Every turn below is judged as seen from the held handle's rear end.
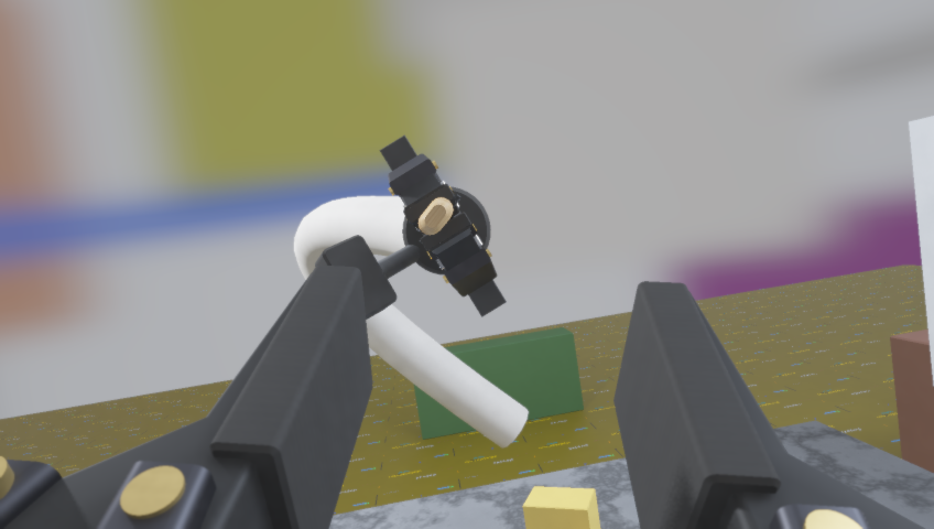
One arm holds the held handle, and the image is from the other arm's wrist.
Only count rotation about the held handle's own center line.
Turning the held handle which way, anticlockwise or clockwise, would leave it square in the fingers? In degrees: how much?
Anticlockwise, 20°
